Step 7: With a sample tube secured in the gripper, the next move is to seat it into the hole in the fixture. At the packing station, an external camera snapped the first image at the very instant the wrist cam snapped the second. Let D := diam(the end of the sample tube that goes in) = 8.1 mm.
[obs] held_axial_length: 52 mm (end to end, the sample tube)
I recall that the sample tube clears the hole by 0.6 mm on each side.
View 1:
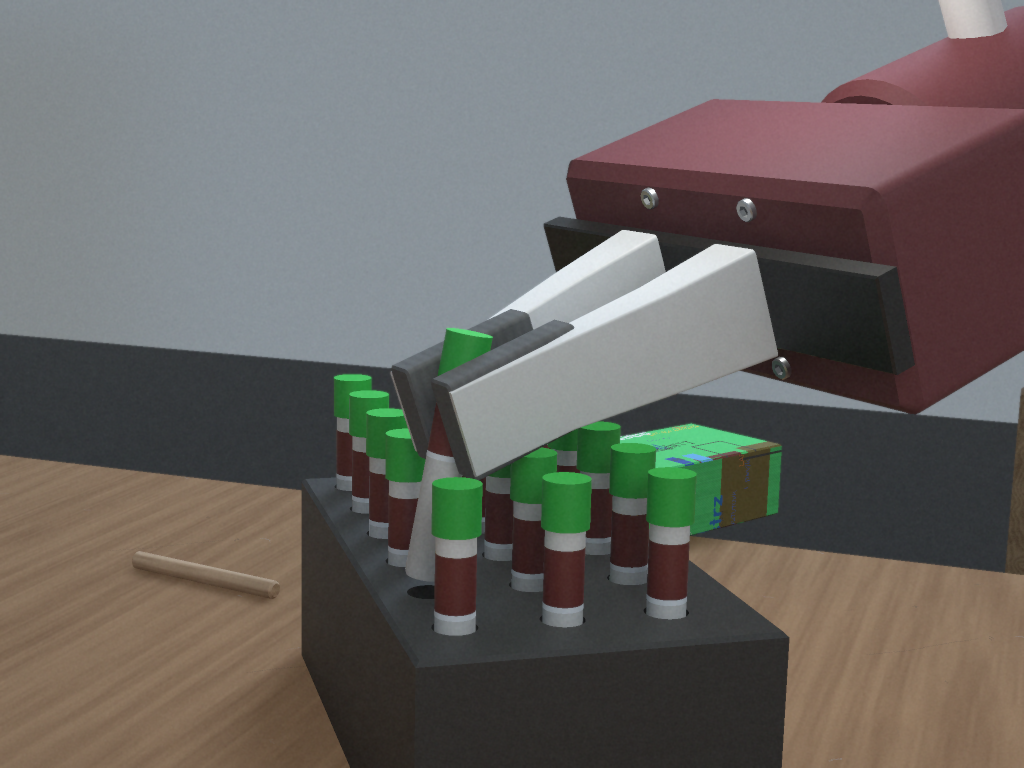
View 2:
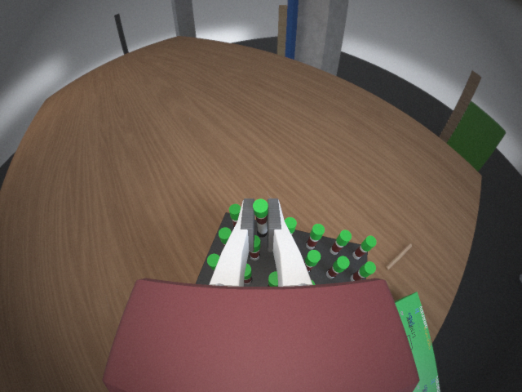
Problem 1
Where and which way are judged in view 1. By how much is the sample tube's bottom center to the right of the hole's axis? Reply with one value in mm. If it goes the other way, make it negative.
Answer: -1.2
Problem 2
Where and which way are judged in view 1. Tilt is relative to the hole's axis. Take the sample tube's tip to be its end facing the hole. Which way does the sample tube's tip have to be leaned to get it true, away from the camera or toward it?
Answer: Away
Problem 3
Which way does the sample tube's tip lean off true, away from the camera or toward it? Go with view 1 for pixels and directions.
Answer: Toward
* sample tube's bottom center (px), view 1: (423, 576)
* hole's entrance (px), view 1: (429, 592)
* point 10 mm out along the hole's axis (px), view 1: (429, 546)
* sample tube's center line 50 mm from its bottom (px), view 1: (467, 342)
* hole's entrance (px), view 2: (262, 232)
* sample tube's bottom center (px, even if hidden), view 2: (262, 229)
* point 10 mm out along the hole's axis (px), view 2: (262, 227)
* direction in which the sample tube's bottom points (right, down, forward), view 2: [0.04, 0.44, 0.90]
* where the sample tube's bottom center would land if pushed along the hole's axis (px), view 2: (262, 231)
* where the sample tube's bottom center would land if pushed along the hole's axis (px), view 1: (423, 591)
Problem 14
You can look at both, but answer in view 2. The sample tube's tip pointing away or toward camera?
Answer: away
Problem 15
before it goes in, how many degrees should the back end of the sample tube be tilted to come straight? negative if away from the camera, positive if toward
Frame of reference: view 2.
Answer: -10°
